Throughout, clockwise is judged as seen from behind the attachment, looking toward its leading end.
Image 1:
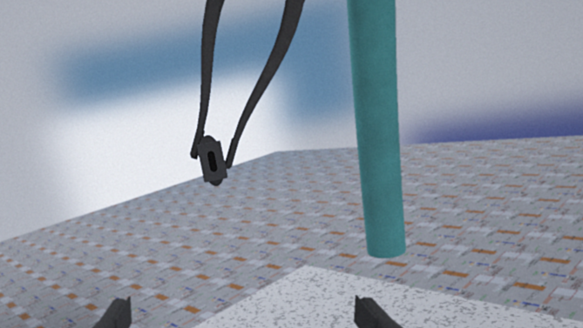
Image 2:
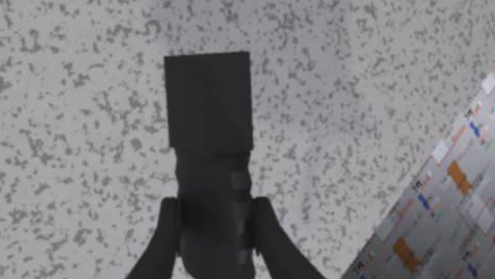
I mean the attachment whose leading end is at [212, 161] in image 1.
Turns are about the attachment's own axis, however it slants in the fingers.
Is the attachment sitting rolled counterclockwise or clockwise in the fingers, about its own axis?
Clockwise

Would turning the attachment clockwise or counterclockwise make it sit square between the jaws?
Counterclockwise
